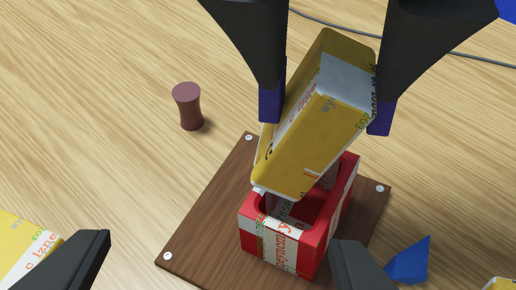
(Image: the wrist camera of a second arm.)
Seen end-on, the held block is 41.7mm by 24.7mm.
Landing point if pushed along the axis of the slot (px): (279, 175)
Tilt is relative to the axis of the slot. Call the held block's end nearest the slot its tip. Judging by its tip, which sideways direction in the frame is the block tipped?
Left
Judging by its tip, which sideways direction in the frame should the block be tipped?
Right
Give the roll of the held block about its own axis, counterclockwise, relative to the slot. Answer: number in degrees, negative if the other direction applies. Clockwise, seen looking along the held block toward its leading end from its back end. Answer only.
17
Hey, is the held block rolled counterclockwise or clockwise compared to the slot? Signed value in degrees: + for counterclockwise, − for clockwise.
17
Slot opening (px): (301, 182)
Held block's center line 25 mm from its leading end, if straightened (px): (280, 125)
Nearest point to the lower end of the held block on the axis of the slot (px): (302, 167)
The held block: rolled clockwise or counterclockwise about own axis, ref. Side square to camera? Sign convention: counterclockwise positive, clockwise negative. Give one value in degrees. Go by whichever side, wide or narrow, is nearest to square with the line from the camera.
20
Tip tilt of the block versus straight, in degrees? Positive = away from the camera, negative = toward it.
-2°
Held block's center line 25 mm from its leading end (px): (304, 127)
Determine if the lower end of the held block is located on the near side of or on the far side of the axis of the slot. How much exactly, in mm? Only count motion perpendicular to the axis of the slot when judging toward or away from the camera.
3.6 mm to the far side
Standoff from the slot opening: 12.8 mm
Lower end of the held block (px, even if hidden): (280, 159)
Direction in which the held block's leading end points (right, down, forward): [-0.38, 0.58, 0.72]
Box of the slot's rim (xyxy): [254, 140, 345, 231]
